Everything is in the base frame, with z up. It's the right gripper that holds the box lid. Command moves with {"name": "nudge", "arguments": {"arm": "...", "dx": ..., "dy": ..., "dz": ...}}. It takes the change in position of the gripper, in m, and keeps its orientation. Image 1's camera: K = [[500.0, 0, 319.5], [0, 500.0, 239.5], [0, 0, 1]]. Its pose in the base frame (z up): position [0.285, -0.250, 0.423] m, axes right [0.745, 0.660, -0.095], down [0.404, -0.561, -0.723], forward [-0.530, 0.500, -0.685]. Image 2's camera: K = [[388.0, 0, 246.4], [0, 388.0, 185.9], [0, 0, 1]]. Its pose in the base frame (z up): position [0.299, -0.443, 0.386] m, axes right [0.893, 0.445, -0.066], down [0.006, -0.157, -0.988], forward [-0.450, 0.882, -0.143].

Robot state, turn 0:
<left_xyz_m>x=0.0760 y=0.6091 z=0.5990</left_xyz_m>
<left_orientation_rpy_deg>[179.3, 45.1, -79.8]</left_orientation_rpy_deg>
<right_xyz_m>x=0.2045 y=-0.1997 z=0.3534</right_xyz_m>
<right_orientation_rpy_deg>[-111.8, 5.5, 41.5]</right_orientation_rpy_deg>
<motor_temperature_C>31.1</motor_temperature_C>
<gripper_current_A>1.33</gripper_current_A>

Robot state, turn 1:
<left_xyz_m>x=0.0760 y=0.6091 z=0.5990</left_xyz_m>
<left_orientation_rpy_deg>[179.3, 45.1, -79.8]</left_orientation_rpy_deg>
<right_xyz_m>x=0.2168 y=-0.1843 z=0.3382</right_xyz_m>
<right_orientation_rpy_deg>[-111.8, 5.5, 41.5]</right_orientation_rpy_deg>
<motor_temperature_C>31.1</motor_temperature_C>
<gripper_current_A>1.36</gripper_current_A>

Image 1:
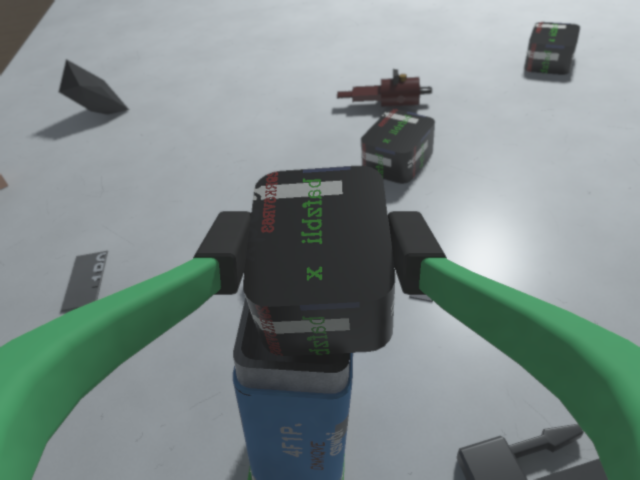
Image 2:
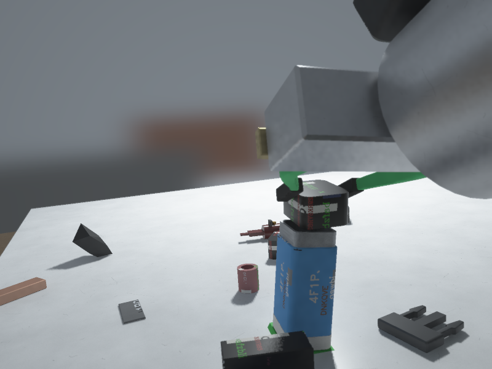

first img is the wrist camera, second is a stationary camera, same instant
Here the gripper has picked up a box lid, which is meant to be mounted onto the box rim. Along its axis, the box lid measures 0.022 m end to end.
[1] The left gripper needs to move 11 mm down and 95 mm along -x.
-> {"name": "nudge", "arguments": {"arm": "left", "dx": -0.0950, "dy": 0.0000, "dz": -0.0110}}

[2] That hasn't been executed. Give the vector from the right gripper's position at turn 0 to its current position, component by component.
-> x=0.0123 y=0.0154 z=-0.0152
